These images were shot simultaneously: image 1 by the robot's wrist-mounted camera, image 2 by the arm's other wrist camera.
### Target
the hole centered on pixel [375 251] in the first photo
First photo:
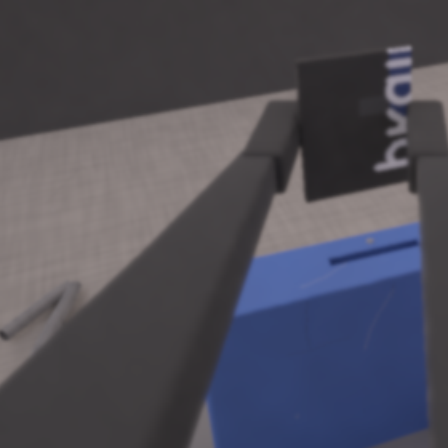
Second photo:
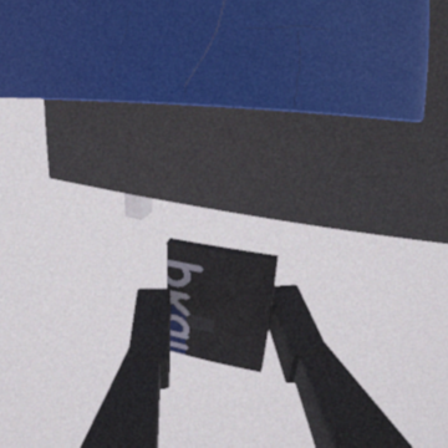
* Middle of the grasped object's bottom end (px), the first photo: [358, 190]
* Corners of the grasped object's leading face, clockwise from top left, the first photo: [304, 199], [406, 177], [410, 182], [306, 204]
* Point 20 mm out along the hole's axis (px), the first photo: [374, 185]
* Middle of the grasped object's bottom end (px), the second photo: [221, 248]
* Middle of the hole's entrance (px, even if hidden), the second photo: [205, 99]
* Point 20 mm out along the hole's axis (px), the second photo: [203, 182]
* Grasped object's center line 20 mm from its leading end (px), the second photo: [216, 323]
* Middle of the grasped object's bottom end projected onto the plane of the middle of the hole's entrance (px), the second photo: [226, 110]
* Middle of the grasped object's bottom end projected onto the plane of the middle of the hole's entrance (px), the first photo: [361, 294]
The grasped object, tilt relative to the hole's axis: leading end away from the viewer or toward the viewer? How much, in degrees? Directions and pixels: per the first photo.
0 deg
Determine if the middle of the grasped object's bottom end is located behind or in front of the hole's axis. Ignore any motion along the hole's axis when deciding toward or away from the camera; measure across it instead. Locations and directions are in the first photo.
In front
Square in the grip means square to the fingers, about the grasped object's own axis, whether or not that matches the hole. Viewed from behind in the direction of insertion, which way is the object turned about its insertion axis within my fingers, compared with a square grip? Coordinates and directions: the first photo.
Anticlockwise
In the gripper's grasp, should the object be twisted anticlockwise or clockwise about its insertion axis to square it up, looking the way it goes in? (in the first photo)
Clockwise
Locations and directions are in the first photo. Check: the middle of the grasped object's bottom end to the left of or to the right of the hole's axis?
Left
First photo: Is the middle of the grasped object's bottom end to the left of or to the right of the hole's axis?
Left
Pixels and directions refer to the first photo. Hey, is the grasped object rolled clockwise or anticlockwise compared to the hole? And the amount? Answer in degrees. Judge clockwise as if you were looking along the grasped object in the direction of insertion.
2 deg anticlockwise
